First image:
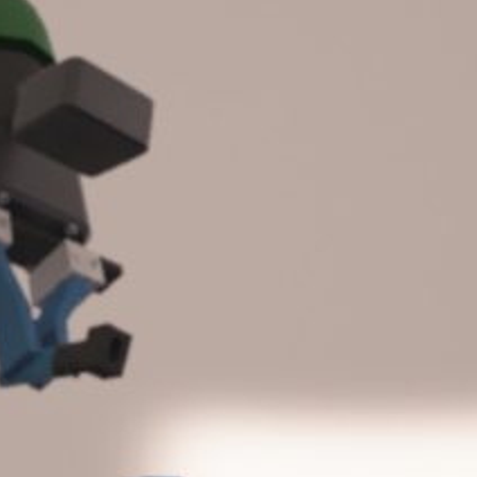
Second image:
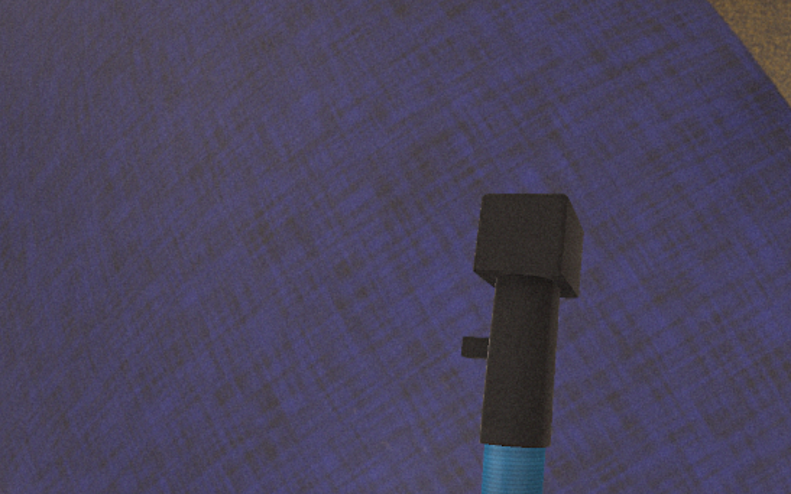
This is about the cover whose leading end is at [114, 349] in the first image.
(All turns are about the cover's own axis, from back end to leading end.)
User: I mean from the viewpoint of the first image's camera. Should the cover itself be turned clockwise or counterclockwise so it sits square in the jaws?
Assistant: counterclockwise
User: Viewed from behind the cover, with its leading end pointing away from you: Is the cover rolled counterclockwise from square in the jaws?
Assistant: yes
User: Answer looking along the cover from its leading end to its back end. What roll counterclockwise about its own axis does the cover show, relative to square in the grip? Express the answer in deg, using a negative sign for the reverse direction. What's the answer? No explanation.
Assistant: -7
